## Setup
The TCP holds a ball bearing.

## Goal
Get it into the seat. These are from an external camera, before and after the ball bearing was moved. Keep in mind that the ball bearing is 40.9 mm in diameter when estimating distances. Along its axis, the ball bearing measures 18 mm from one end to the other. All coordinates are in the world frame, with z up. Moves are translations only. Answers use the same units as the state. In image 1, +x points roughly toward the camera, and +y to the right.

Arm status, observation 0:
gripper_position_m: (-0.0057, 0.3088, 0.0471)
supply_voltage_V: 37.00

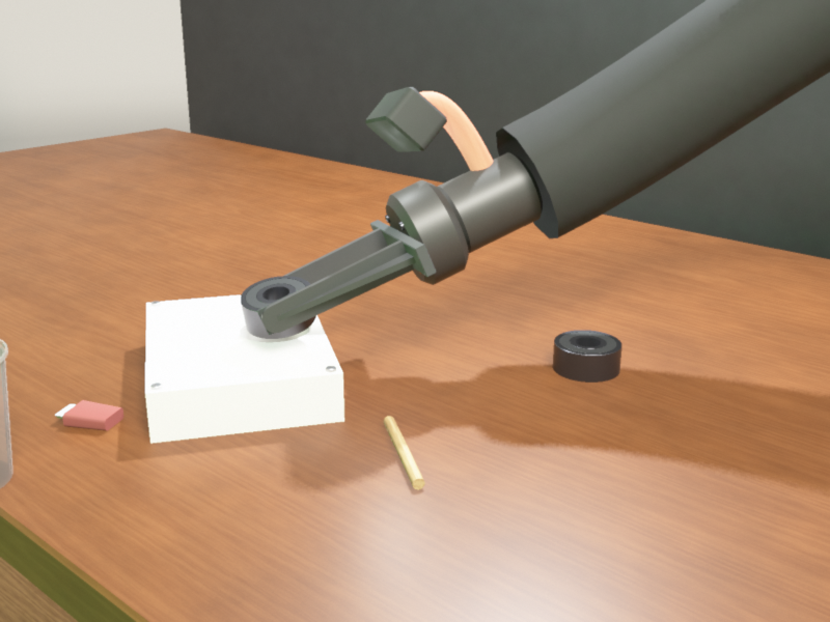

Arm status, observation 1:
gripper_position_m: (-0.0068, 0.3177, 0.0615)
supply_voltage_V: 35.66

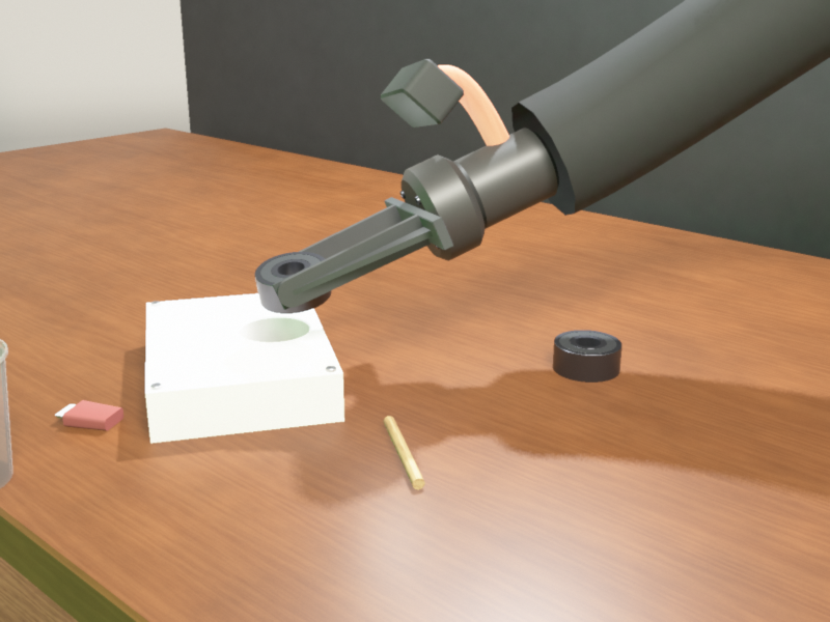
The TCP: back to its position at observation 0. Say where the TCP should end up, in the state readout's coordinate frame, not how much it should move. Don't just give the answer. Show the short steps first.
Now at (-0.0068, 0.3177, 0.0615)
Move by (0.0011, -0.0089, -0.0144)
x: -0.0068 + 0.0011 = -0.0057
y: 0.3177 - 0.0089 = 0.3088
z: 0.0615 - 0.0144 = 0.0471
=> (-0.0057, 0.3088, 0.0471)
